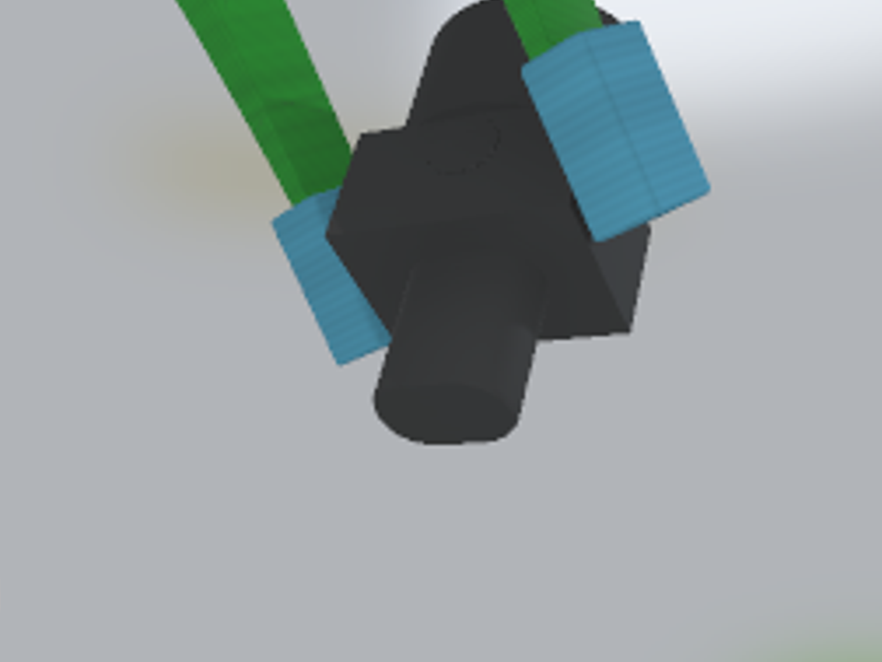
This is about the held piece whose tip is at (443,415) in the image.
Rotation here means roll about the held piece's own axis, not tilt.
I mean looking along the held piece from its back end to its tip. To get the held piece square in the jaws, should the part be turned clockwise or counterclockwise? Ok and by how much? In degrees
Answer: clockwise, 22°
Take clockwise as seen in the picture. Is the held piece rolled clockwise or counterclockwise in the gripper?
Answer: clockwise
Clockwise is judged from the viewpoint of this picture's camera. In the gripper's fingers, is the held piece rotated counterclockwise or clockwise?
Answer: clockwise
